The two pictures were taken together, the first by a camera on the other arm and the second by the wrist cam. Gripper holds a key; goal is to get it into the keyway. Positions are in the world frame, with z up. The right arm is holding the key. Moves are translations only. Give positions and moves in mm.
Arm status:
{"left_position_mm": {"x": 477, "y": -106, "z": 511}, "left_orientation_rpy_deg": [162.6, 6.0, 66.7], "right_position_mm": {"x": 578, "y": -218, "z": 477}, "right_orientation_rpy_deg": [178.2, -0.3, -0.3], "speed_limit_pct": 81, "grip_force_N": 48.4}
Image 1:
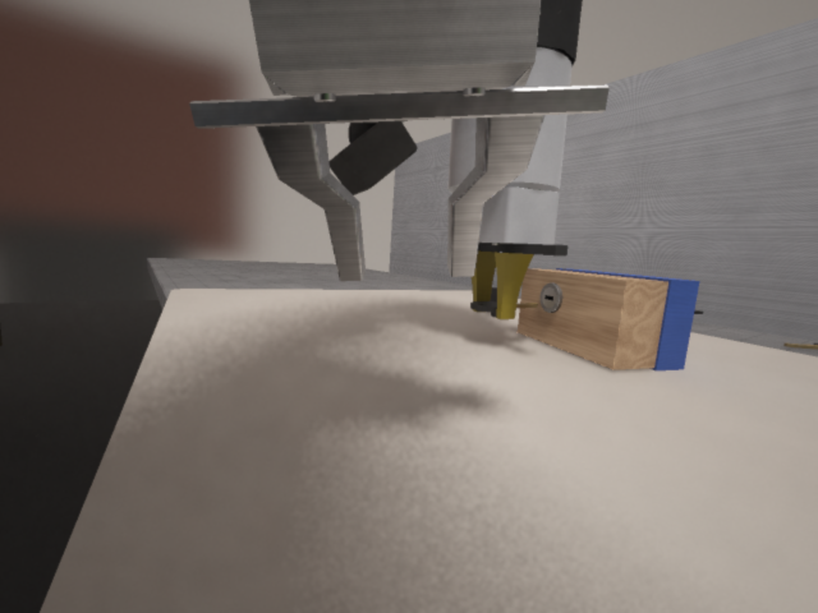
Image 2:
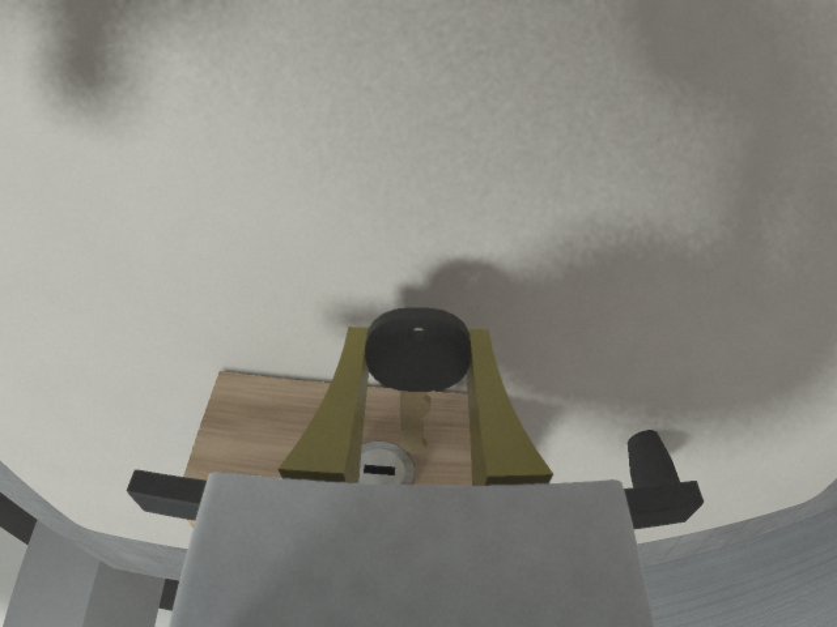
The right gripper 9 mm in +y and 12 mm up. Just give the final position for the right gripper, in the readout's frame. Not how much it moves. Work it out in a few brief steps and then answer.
Now at {"x": 578, "y": -218, "z": 477}
Move by {"x": 0, "y": 9, "z": 12}
x: 578 + 0 = 578
y: -218 + 9 = -209
z: 477 + 12 = 489
Answer: {"x": 578, "y": -209, "z": 489}
